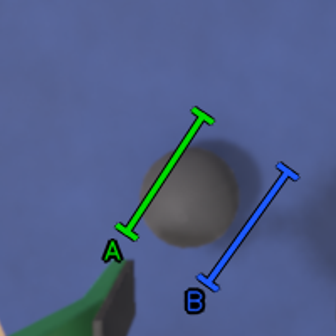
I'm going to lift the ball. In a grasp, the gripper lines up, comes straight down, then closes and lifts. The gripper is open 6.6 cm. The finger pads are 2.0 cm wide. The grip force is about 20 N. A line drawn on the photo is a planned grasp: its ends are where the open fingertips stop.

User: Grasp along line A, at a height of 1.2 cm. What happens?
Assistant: It's held firmly, and lifts cleanly.
